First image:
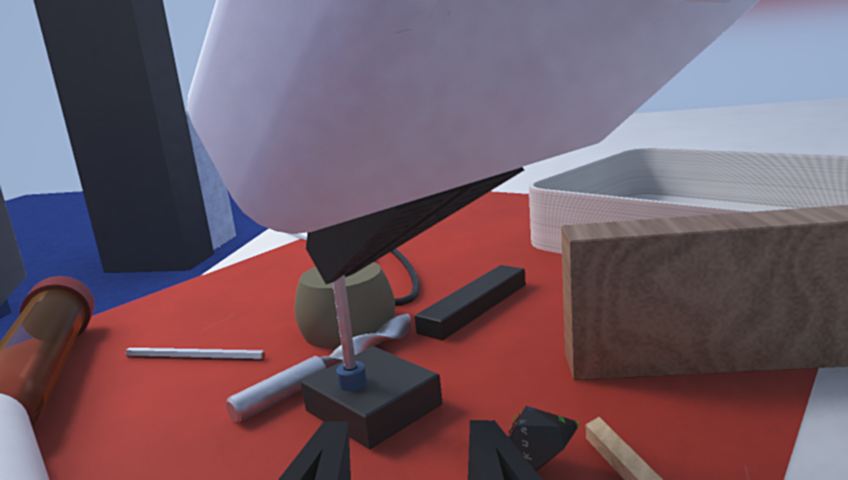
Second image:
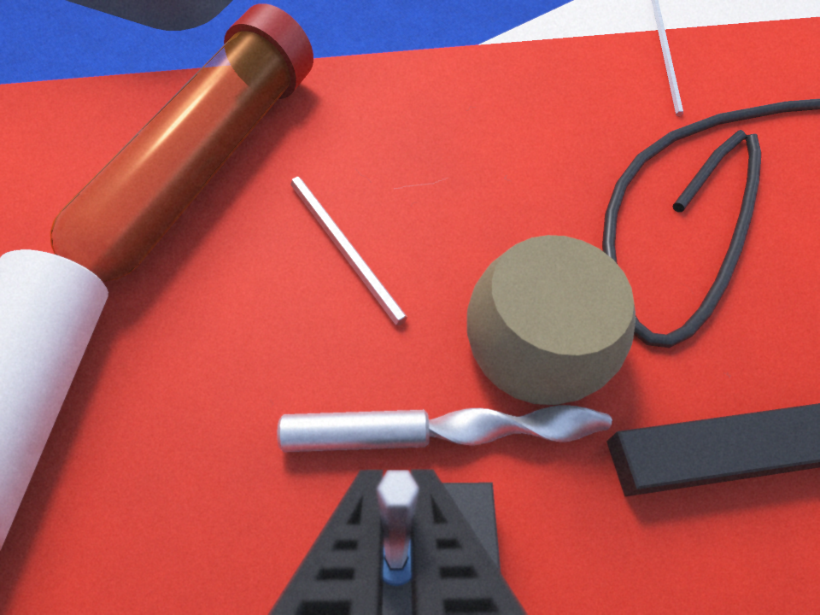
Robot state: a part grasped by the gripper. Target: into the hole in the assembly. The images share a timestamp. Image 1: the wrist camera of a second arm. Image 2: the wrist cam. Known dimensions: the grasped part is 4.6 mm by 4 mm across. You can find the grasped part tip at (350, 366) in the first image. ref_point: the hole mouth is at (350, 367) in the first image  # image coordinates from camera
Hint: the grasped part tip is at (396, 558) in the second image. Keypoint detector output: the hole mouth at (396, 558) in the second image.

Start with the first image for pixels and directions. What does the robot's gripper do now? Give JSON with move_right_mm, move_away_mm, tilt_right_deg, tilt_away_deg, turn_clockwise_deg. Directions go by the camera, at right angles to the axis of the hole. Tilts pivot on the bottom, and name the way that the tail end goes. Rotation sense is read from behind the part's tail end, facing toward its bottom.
{"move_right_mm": 0.0, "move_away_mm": 0.0, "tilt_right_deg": 0, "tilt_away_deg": 0, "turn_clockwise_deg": 0}
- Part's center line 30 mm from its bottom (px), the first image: (339, 286)
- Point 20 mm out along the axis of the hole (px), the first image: (342, 314)
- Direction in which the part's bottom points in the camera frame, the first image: [0.09, 0.95, 0.29]
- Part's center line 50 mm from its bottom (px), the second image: (397, 518)
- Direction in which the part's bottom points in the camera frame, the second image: [-0.02, 0.50, 0.86]
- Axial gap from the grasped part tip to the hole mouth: 0.2 mm
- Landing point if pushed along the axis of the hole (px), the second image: (396, 558)
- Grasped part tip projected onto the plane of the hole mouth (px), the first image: (350, 367)
